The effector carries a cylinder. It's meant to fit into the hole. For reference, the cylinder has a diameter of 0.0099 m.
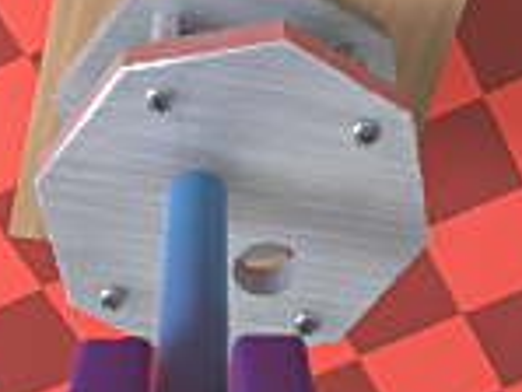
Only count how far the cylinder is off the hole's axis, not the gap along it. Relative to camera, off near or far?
Near

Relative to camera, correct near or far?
Far

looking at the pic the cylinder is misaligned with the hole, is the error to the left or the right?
to the left

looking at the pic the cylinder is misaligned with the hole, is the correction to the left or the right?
to the right

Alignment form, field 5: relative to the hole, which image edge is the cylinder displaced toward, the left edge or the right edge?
Left edge
